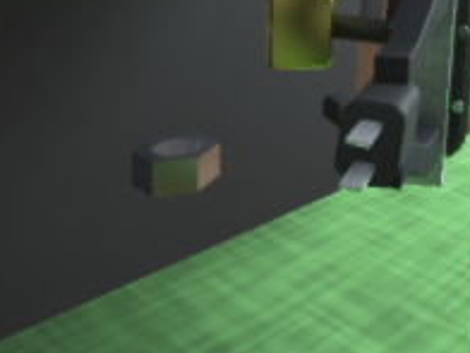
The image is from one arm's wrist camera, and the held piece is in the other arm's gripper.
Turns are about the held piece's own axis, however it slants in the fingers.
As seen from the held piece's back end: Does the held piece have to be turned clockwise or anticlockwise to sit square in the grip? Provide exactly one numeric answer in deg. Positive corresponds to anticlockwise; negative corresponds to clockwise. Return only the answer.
-5
